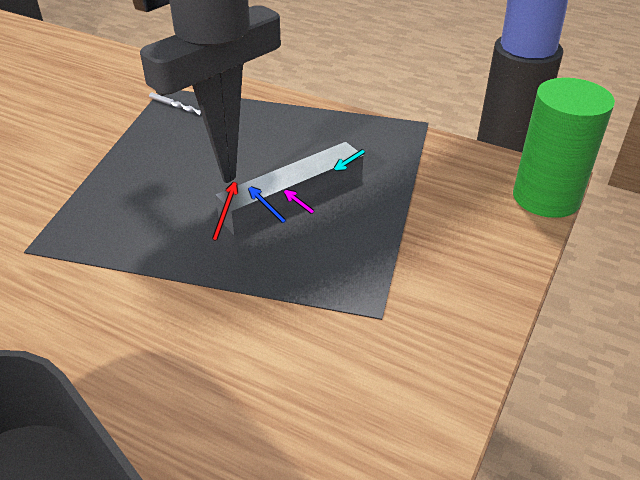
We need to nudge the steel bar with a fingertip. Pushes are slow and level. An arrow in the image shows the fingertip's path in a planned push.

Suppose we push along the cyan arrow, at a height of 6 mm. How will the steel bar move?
It slides along with almost no turn.
